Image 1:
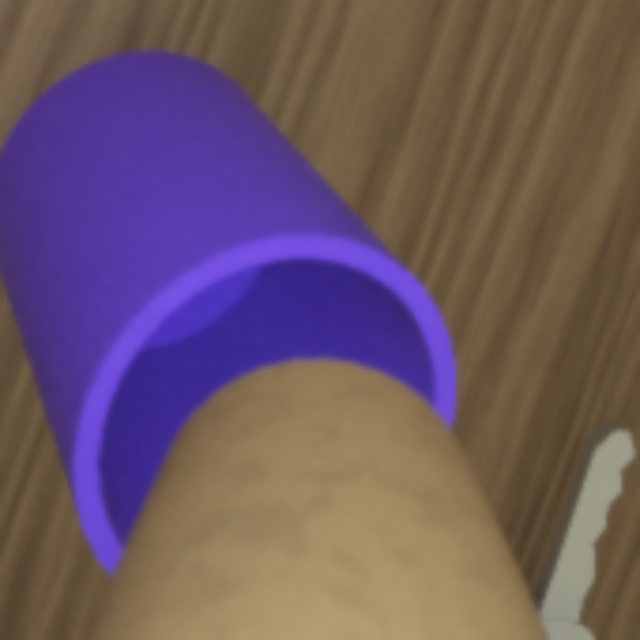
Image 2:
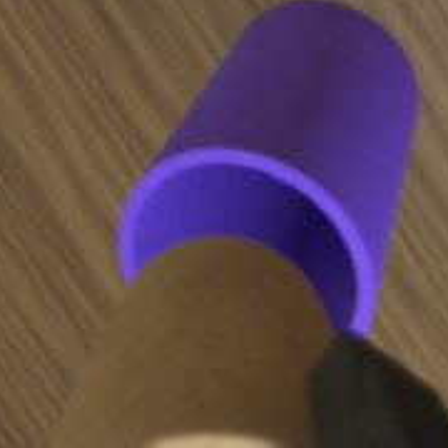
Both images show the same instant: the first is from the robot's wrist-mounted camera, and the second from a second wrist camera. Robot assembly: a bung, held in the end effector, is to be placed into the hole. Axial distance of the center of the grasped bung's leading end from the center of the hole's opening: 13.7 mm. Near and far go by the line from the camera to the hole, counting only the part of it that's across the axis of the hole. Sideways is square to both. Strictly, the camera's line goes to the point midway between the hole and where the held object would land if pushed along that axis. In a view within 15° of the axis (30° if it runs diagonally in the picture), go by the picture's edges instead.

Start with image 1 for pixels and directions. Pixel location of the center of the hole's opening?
(274, 430)
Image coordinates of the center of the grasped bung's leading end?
(316, 523)
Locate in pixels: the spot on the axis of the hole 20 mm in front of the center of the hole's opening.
(364, 584)
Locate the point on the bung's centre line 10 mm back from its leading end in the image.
(316, 604)
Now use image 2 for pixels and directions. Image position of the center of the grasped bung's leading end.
(219, 343)
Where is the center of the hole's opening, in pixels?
(241, 269)
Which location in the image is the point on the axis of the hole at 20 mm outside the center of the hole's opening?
(189, 386)
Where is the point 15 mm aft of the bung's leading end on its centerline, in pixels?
(217, 423)
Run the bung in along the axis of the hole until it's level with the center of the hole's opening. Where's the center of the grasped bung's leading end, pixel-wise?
(252, 267)
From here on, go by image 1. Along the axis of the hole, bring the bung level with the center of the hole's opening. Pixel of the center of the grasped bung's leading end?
(258, 423)
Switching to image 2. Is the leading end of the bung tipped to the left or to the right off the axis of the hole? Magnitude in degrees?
Left, 11.0°
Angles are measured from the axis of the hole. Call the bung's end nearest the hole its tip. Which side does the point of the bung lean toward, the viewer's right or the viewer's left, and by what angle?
The viewer's left, 11.0°
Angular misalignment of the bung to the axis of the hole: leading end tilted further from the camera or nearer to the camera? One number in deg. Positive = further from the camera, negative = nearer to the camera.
18.8
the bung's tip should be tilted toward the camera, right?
yes
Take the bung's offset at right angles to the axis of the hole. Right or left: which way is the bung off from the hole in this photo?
It's off to the right.
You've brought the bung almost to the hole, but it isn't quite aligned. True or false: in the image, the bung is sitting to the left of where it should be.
False
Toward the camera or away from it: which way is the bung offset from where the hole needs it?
Toward
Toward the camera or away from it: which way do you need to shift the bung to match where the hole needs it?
Away
